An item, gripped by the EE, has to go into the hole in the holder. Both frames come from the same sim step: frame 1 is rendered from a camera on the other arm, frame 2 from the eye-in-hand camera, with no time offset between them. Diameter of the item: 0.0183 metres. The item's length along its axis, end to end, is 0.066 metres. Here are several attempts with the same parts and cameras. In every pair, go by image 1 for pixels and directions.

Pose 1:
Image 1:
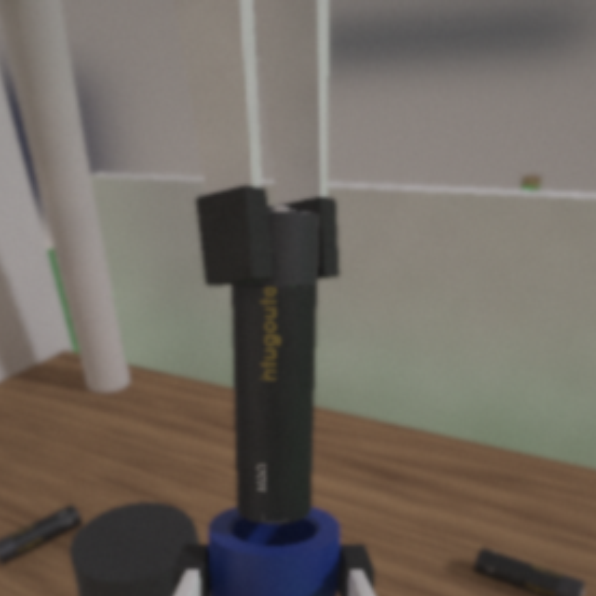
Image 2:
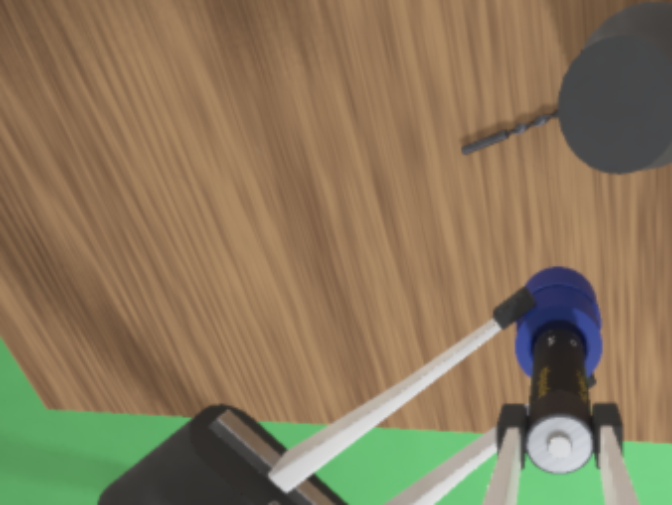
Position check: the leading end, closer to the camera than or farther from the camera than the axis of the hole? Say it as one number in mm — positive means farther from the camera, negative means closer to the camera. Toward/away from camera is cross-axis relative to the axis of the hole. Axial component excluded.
0.0
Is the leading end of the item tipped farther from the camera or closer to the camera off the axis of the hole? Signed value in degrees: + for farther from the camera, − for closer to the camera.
0
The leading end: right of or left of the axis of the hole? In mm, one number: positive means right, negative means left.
0.0
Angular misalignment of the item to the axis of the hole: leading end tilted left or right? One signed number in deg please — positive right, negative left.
0

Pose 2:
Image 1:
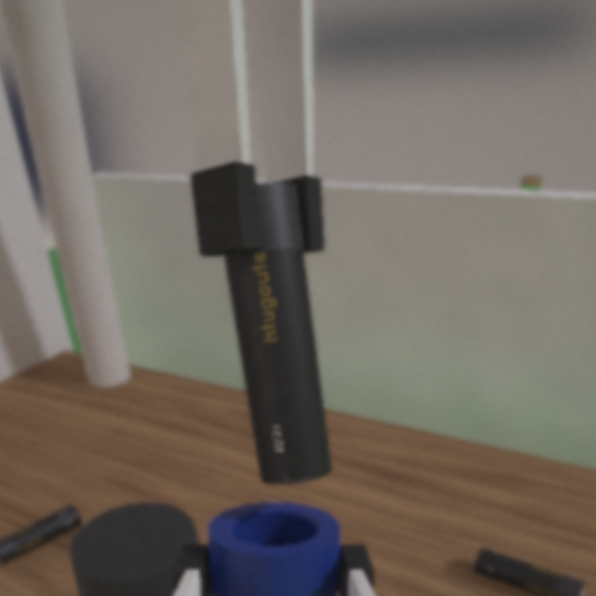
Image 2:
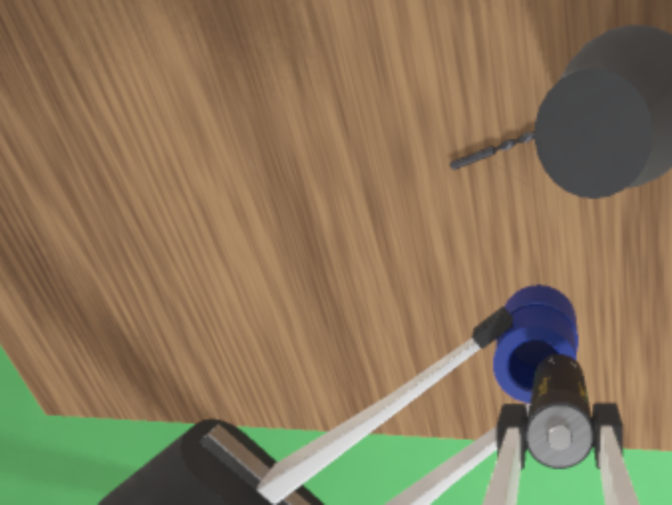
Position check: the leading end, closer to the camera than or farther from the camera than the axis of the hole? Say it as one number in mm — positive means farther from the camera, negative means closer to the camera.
7.6
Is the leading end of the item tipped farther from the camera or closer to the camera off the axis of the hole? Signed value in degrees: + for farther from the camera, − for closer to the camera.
-6
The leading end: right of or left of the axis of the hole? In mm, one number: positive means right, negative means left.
5.5
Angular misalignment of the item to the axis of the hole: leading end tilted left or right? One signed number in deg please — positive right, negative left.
9
